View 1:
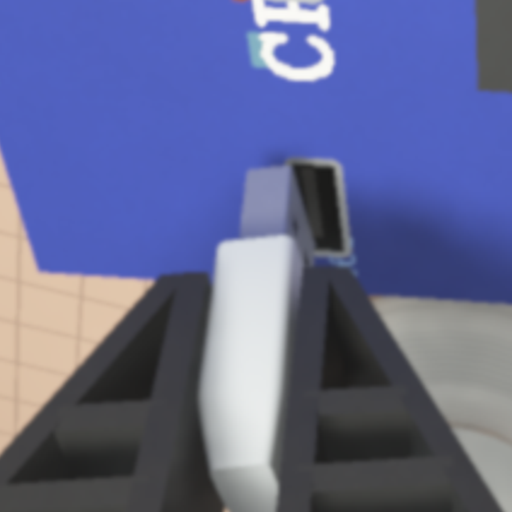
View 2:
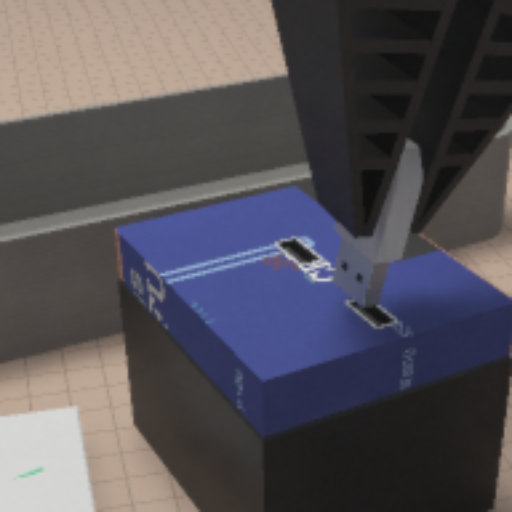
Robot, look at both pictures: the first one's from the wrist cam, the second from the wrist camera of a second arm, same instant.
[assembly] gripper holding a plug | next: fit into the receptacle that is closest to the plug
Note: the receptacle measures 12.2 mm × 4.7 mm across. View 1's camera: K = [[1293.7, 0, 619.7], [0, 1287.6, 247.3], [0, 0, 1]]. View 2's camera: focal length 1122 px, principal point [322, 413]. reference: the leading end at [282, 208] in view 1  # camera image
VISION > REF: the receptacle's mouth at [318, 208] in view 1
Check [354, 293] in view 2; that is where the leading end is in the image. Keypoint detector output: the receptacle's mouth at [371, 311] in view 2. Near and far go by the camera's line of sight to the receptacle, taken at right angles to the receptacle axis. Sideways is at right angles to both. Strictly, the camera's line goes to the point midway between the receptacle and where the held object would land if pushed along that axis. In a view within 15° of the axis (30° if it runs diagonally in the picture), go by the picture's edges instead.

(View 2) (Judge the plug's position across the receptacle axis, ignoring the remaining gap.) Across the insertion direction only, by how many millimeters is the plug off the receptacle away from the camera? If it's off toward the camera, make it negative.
+1.0 mm

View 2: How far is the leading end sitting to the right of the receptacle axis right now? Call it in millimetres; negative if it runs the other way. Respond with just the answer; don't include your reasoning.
-3.9

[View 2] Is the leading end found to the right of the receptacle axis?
No

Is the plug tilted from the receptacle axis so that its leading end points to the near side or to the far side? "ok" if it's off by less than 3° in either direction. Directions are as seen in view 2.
ok

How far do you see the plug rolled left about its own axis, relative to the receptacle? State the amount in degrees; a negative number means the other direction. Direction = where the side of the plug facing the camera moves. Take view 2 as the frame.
-5

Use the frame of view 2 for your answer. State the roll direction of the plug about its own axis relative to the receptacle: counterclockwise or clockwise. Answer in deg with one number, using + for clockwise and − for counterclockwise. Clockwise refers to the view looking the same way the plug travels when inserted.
-5

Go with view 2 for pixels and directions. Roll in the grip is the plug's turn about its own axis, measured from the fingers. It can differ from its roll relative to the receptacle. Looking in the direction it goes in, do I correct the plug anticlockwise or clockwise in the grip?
clockwise

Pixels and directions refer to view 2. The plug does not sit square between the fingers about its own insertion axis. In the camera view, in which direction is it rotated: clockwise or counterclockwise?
Counterclockwise

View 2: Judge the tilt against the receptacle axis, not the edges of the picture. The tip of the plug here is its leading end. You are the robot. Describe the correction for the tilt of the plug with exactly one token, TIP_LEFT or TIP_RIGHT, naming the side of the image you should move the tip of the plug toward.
TIP_RIGHT

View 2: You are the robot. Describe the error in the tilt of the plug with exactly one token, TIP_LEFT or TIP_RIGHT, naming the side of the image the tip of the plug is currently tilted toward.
TIP_LEFT
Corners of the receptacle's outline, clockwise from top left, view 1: [291, 162], [335, 165], [345, 252], [303, 249]
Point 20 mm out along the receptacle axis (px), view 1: [272, 334]
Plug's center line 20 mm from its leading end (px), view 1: [268, 353]
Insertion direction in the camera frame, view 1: [0.05, -0.64, 0.77]
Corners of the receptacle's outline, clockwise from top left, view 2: [347, 302], [365, 297], [395, 321], [377, 327]
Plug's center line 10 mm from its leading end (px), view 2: [364, 253]
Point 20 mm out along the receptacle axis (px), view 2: [374, 229]
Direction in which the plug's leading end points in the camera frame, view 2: [-0.20, 0.80, 0.57]
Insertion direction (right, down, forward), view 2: [-0.01, 0.81, 0.58]
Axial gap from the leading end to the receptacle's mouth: 4.0 mm
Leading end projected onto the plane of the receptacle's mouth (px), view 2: [354, 308]
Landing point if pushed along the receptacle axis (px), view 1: [291, 185]
